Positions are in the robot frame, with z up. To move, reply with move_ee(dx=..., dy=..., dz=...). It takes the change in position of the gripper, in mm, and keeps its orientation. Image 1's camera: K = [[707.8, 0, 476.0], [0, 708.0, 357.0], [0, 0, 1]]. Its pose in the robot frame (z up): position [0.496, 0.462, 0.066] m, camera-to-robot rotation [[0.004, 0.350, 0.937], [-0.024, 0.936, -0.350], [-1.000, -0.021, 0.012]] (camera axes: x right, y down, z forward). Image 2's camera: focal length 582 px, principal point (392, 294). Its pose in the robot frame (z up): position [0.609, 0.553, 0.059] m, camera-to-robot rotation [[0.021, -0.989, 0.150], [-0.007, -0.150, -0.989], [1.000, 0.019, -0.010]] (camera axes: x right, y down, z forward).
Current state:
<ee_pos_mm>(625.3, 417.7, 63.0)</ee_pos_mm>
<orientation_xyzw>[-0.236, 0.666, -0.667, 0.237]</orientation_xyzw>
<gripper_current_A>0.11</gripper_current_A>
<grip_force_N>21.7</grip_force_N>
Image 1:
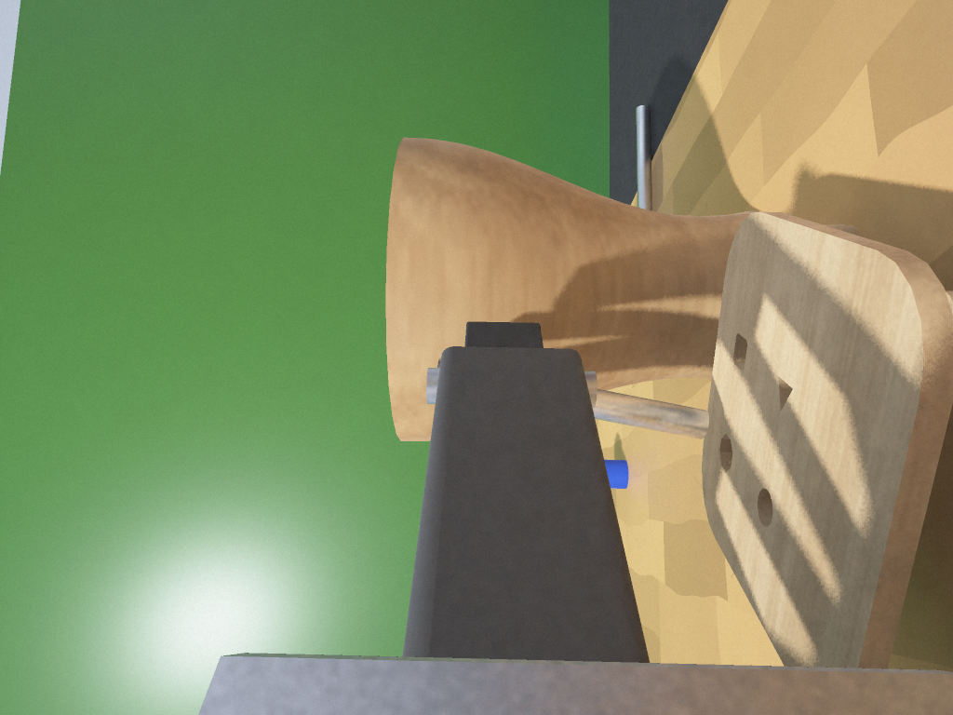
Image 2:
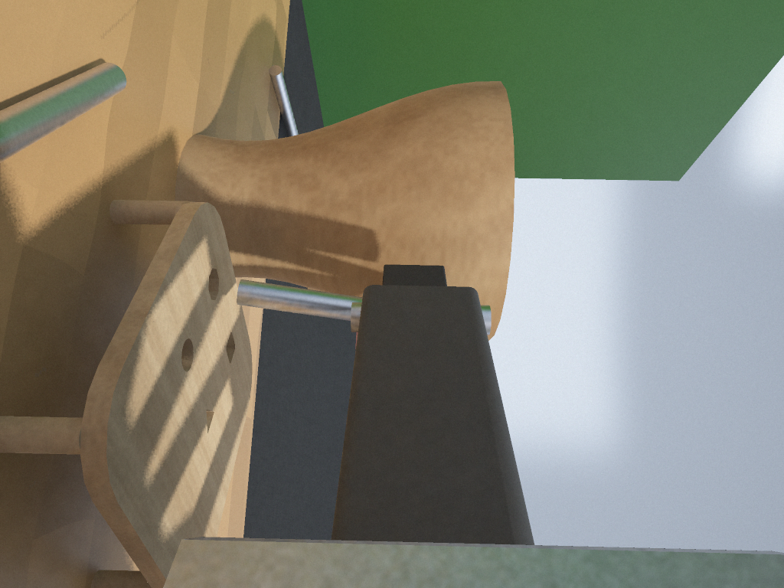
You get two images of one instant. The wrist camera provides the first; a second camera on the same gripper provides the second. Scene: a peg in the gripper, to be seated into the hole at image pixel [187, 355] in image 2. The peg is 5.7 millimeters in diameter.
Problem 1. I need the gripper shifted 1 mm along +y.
move_ee(dx=0.0, dy=1.0, dz=0.0)

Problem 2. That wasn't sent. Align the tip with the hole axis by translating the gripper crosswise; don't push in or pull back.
move_ee(dx=-14.9, dy=17.9, dz=0.0)
